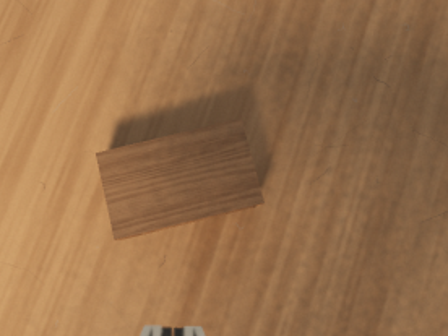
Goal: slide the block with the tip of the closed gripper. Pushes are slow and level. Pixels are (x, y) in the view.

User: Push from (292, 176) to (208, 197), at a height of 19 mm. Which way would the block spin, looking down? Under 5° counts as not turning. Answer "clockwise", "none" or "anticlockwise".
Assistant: clockwise
